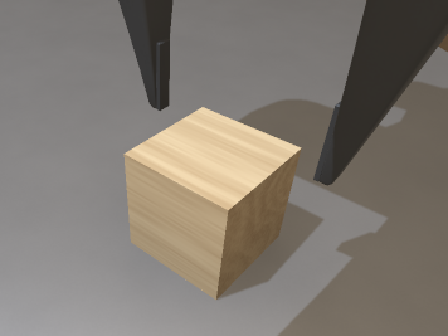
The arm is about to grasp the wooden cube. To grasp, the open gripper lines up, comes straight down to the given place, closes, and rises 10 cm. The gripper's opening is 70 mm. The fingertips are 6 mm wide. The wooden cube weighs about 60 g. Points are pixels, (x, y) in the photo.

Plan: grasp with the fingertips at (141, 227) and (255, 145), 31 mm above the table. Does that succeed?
Yes.
